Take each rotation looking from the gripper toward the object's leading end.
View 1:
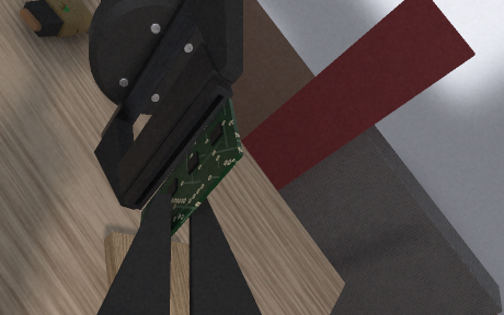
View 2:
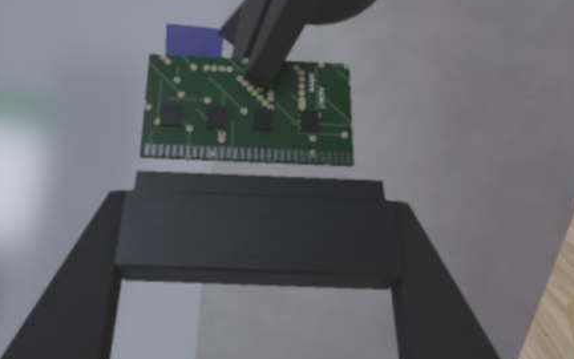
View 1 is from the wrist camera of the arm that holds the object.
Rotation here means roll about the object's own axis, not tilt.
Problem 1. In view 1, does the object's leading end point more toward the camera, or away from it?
away

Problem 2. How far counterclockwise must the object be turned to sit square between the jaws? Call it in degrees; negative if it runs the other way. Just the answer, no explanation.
+29.2
